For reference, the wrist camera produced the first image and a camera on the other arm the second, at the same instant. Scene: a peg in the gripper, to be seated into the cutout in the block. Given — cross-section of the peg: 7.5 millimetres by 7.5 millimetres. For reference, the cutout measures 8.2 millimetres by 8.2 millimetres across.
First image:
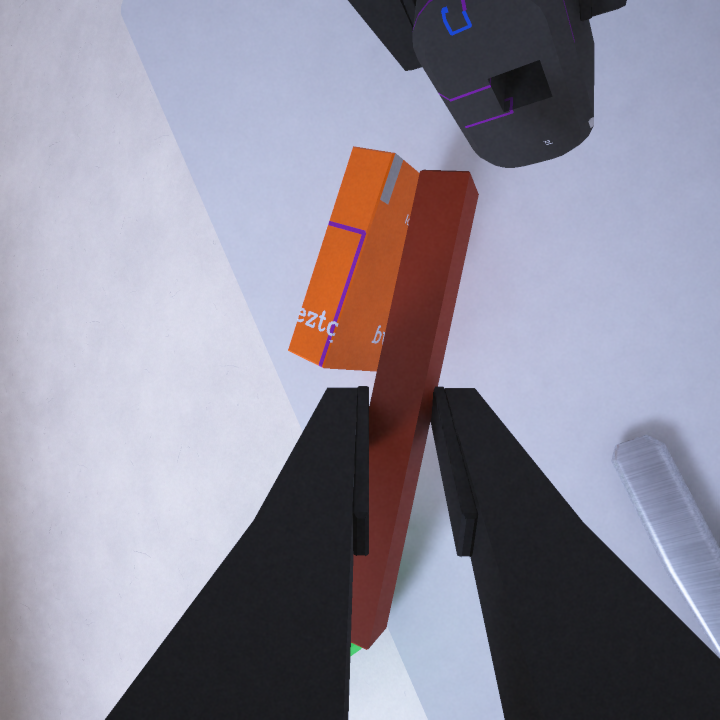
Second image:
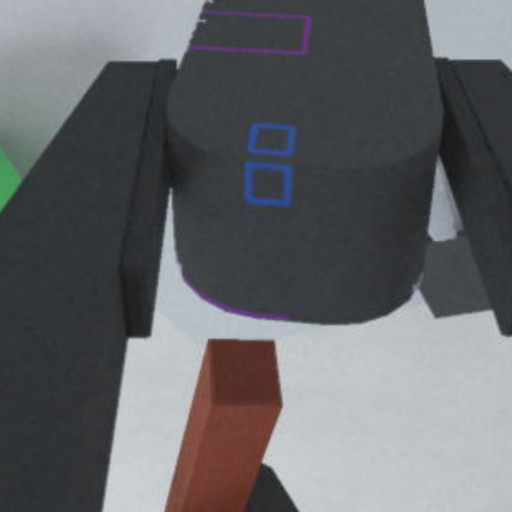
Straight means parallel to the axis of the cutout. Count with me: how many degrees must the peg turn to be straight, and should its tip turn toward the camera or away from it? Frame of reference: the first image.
11 degrees, away from the camera.

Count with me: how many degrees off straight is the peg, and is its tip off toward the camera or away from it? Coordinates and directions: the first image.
11 degrees, toward the camera.

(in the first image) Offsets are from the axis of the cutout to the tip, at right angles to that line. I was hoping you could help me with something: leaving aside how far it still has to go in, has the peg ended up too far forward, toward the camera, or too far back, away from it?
forward

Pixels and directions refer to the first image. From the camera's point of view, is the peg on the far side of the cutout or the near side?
The near side

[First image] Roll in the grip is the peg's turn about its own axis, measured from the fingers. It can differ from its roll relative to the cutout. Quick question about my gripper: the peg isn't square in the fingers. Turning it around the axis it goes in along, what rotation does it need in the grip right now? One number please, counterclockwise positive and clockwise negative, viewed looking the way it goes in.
-22°

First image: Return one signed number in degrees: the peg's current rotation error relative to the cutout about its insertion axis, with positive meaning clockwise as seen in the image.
13

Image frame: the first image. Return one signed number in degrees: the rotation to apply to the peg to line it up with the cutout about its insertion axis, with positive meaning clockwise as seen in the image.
-13

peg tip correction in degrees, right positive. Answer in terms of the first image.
-8

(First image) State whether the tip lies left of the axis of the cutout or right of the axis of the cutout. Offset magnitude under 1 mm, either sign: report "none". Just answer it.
Left

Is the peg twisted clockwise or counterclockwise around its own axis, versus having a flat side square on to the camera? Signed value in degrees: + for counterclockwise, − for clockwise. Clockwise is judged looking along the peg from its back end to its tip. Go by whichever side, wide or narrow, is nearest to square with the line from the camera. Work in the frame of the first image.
+18
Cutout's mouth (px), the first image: x=520, y=87
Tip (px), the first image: x=450, y=180
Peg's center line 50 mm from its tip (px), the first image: x=381, y=503
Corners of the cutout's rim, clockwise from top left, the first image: x=487, y=78, x=539, y=59, x=552, y=96, x=503, y=112
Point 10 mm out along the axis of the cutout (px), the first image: x=517, y=140
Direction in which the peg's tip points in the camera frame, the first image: [0.21, -0.98, 0.02]
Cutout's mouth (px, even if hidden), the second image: x=328, y=194
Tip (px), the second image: x=245, y=369
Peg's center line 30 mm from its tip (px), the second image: x=204, y=500
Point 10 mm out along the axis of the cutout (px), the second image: x=324, y=268
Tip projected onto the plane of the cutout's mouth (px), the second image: x=244, y=231
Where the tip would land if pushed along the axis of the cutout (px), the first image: x=459, y=77

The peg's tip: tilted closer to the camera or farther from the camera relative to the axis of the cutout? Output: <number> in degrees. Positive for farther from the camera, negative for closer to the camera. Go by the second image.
-8

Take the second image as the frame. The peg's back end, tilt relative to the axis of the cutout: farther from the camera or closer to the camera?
Farther

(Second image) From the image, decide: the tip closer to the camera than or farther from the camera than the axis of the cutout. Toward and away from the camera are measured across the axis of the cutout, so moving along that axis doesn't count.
Closer

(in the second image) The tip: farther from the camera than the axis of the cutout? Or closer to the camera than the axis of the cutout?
Closer
